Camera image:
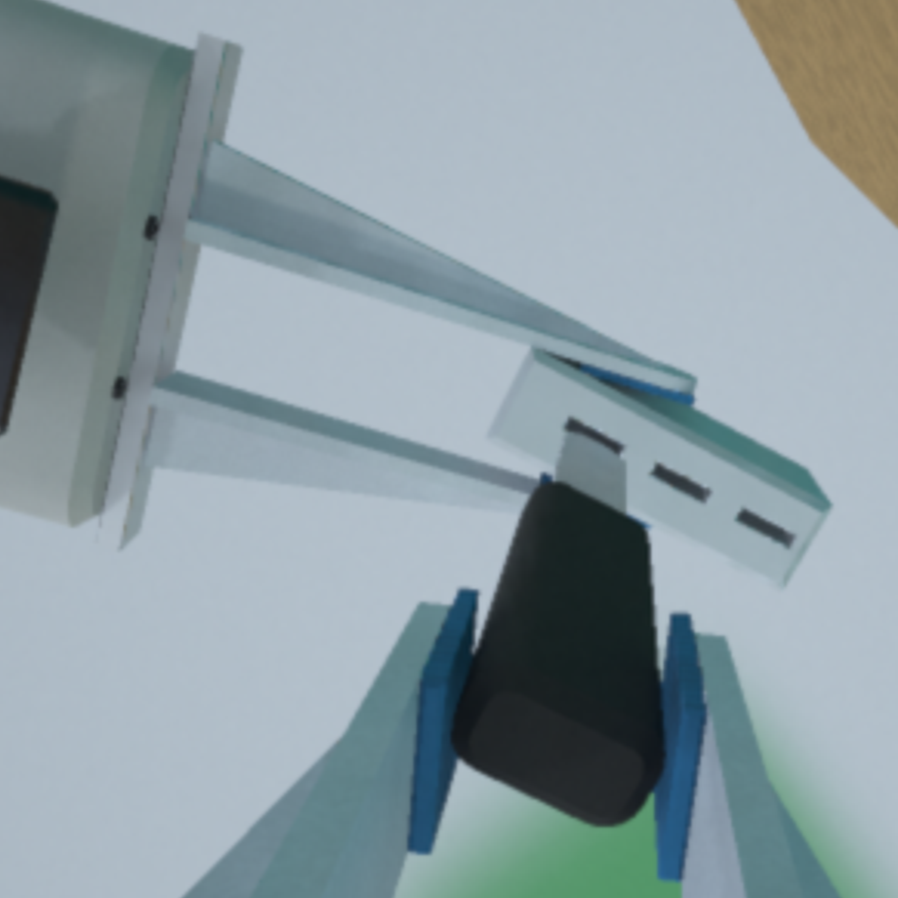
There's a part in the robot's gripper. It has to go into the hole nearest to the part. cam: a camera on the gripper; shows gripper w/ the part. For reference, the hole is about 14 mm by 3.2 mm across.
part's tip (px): (594, 444)
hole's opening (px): (594, 437)
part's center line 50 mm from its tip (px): (588, 499)
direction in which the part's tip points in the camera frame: [0.01, -0.30, 0.96]

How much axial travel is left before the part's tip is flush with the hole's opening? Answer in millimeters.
Unclear from nearly end-on: probably 3 to 32 mm. A side view would settle it.
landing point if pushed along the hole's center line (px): (597, 424)

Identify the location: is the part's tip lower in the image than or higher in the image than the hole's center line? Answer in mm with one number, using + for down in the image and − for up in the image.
-2.9

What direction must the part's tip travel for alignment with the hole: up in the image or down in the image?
down

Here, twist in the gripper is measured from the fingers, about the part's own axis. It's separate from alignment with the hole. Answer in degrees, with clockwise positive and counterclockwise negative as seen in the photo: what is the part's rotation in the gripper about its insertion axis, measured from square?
+21.2°

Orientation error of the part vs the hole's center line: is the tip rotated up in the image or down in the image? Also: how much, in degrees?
0.0°

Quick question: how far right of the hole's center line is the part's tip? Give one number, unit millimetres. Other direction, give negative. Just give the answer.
+0.6
